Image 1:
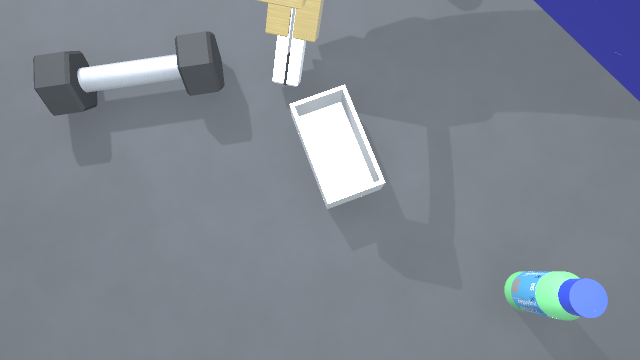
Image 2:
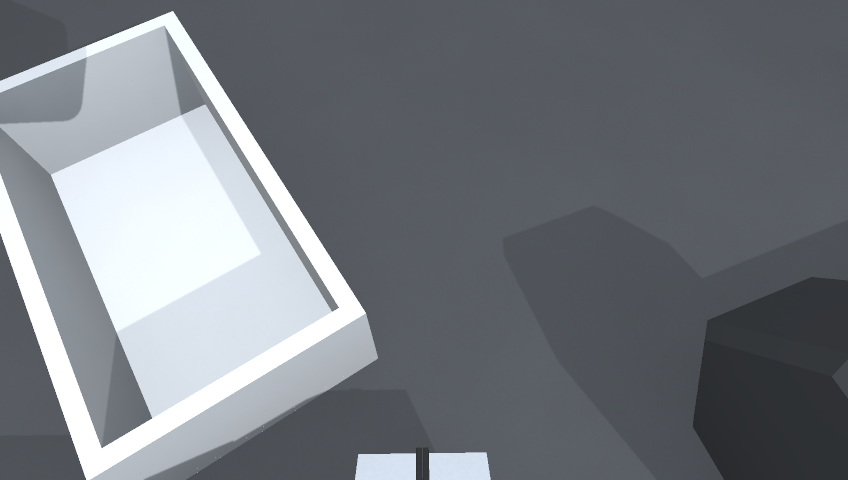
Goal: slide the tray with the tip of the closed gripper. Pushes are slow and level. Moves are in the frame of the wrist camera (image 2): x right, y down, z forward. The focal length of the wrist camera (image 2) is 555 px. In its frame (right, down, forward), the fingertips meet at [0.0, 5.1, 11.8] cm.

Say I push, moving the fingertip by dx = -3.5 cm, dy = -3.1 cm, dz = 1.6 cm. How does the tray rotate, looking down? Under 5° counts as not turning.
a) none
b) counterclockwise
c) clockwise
a

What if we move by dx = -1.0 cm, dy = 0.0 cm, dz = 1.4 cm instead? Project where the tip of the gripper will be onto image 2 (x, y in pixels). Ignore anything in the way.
[382, 452]
